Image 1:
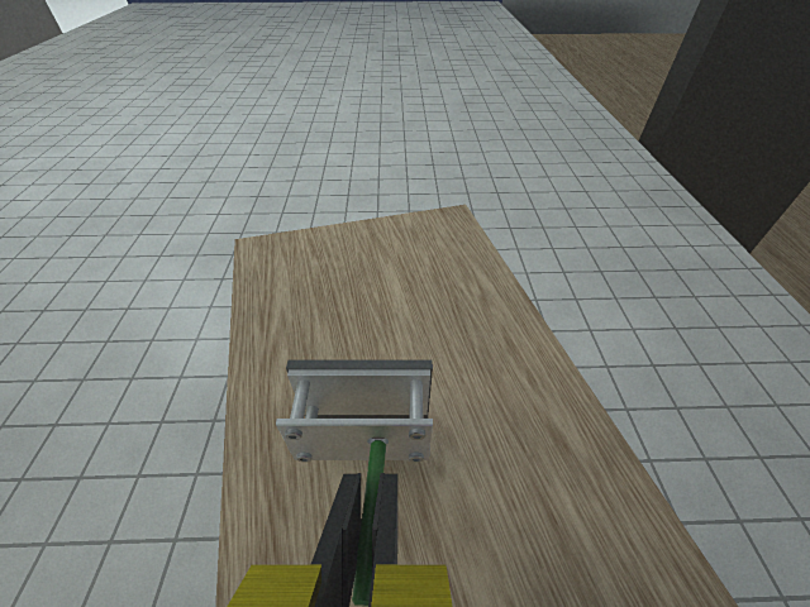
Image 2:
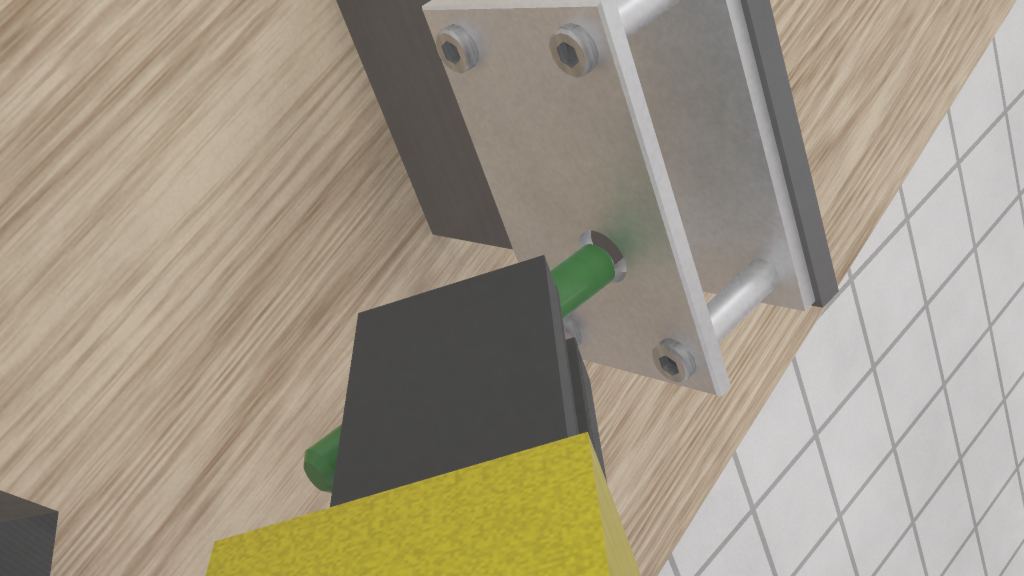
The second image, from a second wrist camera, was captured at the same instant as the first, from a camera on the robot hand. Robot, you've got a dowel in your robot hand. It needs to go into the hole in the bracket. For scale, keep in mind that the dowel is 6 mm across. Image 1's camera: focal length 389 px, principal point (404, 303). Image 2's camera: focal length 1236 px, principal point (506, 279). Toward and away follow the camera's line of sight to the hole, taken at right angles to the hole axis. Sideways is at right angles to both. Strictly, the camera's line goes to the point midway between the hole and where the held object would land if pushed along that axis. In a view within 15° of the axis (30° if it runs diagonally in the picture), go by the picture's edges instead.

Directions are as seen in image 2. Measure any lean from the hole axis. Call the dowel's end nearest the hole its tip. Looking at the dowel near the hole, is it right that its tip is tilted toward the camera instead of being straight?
No
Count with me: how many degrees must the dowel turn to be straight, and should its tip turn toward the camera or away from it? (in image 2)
1.9 degrees, toward the camera.
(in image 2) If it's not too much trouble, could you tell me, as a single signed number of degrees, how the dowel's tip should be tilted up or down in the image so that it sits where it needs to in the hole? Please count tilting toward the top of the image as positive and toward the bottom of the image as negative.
+2.7°
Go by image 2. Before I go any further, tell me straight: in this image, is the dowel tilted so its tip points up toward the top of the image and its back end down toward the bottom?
No
